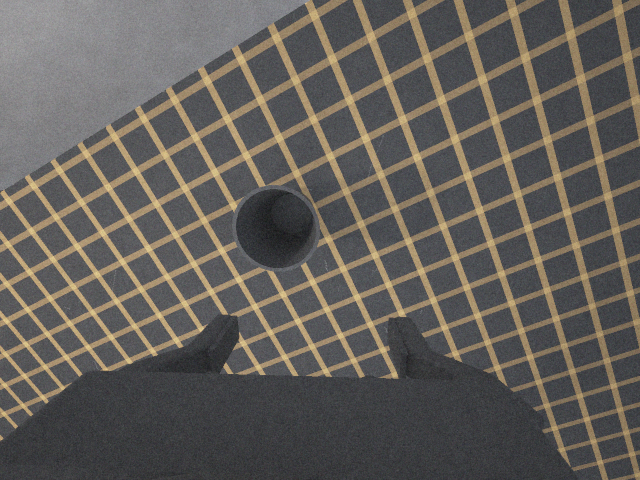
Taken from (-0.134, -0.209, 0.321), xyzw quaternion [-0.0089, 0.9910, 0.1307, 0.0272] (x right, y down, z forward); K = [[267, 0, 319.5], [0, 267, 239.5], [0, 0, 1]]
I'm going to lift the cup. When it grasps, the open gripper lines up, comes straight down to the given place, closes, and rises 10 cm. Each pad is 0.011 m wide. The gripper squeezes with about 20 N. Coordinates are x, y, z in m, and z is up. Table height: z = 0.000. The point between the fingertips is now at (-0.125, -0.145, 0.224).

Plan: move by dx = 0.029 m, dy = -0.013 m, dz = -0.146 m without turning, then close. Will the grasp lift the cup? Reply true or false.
true
